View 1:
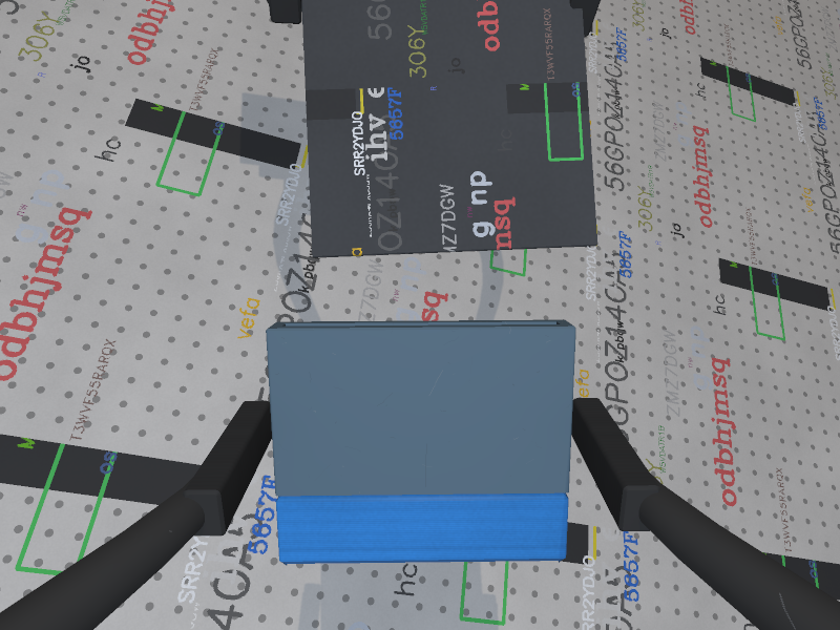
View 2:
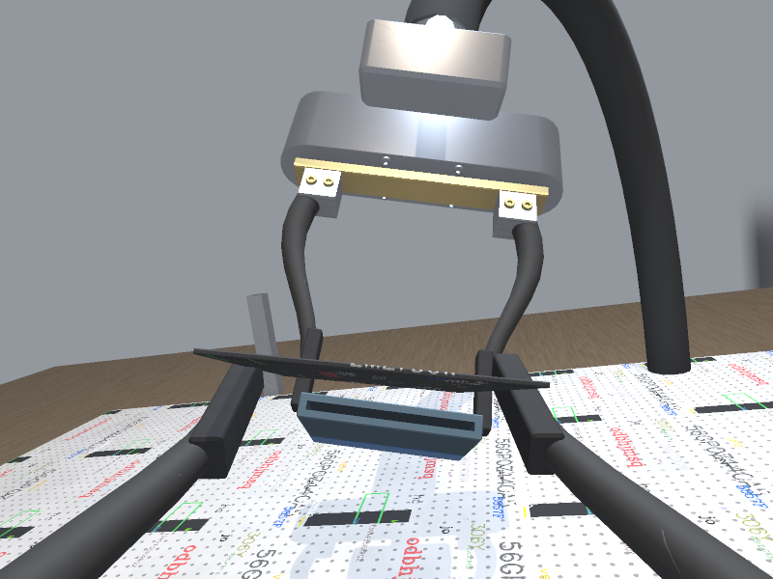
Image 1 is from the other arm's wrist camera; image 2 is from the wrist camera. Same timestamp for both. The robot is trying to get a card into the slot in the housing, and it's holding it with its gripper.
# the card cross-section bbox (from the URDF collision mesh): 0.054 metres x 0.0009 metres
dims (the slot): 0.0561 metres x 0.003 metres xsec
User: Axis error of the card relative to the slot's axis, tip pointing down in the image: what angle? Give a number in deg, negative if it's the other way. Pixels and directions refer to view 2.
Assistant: -14
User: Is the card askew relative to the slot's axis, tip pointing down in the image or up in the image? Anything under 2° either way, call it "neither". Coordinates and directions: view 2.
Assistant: Up
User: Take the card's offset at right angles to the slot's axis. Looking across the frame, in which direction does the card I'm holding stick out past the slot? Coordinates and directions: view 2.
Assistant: To the left.
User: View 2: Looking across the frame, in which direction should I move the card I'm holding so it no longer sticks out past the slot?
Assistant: To the right.
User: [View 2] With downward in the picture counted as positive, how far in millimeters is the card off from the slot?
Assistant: -7.0 mm
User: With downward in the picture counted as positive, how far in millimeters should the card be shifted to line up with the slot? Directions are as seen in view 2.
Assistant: +7.0 mm
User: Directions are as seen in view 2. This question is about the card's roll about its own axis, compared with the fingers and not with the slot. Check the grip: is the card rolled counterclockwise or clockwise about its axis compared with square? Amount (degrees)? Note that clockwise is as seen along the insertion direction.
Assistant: Clockwise, 6°
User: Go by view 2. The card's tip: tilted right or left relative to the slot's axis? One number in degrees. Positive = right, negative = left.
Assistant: -1
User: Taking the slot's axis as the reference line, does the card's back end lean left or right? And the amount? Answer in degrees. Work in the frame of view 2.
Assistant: Right, 1°
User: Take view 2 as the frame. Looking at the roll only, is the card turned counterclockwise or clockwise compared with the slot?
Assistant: Counterclockwise
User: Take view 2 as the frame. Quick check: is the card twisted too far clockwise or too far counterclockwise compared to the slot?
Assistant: counterclockwise
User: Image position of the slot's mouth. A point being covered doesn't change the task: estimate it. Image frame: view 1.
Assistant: [421, 323]
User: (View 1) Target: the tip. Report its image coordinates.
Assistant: [456, 251]
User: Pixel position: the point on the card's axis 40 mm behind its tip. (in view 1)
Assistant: [445, 45]
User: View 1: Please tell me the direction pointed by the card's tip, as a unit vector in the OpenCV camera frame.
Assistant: [0.05, 1.00, -0.05]
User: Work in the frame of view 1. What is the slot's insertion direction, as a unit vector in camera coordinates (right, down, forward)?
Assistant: [0.01, 0.98, 0.19]
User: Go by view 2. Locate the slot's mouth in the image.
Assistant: [390, 415]
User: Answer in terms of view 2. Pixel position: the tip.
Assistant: [372, 383]
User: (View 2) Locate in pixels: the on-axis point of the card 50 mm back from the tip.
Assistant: [372, 377]
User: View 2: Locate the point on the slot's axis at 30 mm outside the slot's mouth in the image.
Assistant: [392, 393]
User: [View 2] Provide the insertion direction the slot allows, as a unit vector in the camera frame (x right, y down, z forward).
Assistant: [-0.03, 0.40, 0.91]
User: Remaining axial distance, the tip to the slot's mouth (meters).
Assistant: 0.0149 m
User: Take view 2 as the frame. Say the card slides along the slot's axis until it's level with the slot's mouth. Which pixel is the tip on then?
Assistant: [372, 394]
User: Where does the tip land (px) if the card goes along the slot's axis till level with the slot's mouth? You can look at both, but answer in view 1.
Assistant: [456, 329]
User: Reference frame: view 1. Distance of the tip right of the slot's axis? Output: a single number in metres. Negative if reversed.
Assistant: 0.0069
